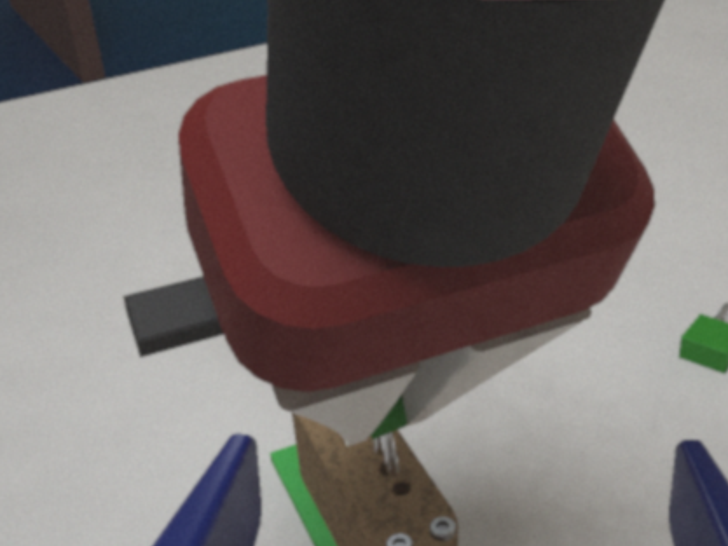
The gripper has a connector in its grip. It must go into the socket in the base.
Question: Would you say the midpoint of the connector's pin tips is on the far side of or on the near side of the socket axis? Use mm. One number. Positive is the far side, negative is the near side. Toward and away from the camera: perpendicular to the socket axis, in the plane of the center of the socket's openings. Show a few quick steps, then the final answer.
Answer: Tip at [387, 460], socket at [394, 477]
Gap along the axis ≈ 6.5 mm
Pushed straight in, it lands at [388, 479]
Its miss has a component of 1.7 px to the near side
Scale that way ≈ 2.8 px/mm
Offset = 1.7 / 2.8 = 0.6 mm
Answer: -0.6
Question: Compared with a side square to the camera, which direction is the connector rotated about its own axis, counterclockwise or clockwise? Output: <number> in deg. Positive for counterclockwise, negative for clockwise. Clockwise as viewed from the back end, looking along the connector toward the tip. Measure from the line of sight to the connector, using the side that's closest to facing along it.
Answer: 14
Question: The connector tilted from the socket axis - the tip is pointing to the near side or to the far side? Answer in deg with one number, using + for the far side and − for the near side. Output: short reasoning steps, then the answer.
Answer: Tip at [387, 460]
10 mm back along its center line: [381, 431]
If it were straight, that would be at [384, 430]
The difference has a component of 0.3 px to the near side
At about 2.73 px/mm, that's 0.3 / 2.73 = 0.1 mm
Its back end leans asin(0.1 / 10) = 1° that way, so its tip points to the far side
Answer: 1
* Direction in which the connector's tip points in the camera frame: [0.10, 0.83, 0.54]
